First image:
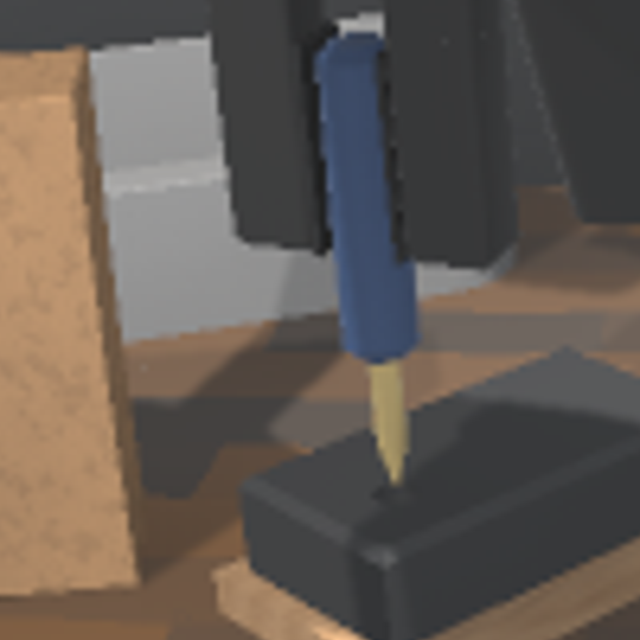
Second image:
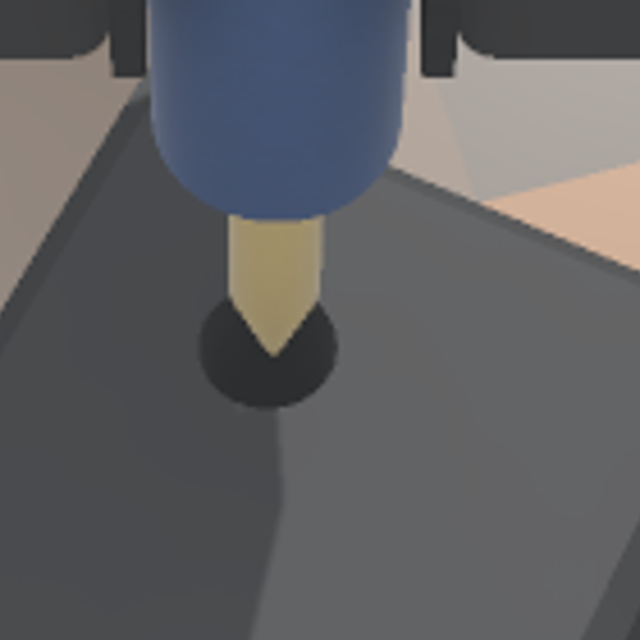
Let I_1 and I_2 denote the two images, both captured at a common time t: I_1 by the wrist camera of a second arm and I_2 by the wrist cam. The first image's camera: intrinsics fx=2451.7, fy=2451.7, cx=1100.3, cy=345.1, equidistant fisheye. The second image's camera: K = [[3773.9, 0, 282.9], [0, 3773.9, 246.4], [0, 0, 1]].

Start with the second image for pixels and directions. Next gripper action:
It's lined up and straight, so push it straight in.
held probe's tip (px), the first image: [396, 483]
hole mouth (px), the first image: [396, 493]
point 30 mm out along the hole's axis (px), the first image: [378, 296]
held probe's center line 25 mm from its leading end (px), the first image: [379, 320]
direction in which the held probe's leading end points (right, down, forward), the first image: [-0.03, 0.91, 0.40]
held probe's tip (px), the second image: [273, 348]
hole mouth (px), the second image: [267, 346]
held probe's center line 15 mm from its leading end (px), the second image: [275, 194]
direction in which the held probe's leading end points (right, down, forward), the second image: [-0.01, 0.49, 0.87]
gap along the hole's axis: 1.1 mm
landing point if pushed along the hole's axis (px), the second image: [273, 359]
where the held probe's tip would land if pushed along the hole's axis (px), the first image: [397, 490]
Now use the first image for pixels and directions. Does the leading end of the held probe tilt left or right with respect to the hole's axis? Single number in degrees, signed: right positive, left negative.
0.5
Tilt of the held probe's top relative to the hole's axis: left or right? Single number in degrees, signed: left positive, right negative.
0.5
